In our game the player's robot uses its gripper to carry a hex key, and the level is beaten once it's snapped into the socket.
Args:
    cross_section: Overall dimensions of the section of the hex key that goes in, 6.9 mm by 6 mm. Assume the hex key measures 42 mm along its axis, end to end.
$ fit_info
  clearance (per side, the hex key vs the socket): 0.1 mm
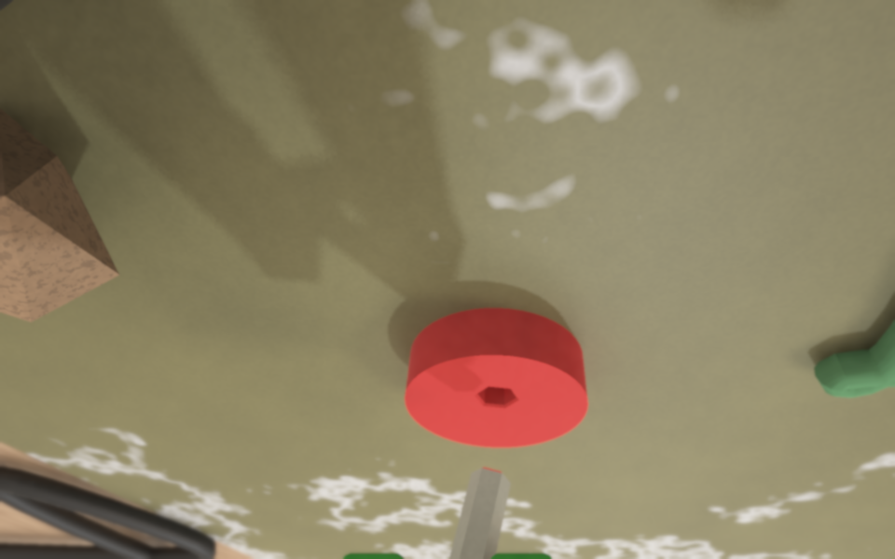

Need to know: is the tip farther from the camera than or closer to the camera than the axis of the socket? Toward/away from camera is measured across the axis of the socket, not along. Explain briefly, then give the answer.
Tip at [491, 475], socket at [497, 397]
Gap along the axis ≈ 12.8 mm
Pushed straight in, it lands at [492, 409]
Its miss has a component of 12.1 px farther from the camera
Scale that way ≈ 2.74 px/mm
Offset = 12.1 / 2.74 = 4.4 mm
=> Farther
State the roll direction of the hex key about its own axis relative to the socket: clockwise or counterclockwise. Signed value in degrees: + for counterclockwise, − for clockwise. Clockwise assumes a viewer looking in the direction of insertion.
5
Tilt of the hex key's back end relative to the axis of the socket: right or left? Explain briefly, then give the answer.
Tip at [491, 475]
10 mm back along its center line: [477, 533]
If it were straight, that would be at [490, 535]
The difference has a component of 12.6 px left
At about 6.21 px/mm, that's 12.6 / 6.21 = 2.0 mm
Its back end leans asin(2.0 / 10) = 12° that way, so its tip points right
=> Left
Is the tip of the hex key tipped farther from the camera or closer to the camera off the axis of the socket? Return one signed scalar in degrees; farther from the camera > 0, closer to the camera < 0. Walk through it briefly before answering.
If it were straight, the hex key would be seen about 67° from end-on
It's seen about 66° from end-on
Its back end leans 67 - 66 = 1° closer to the camera, so its tip points farther from the camera
=> 1
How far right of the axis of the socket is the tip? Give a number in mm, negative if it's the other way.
-0.8
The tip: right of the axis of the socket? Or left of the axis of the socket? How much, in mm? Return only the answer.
Left, 0.8 mm
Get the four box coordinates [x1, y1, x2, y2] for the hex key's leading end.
[475, 467, 507, 483]
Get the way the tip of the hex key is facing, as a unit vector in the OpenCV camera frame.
[0.27, -0.71, 0.65]
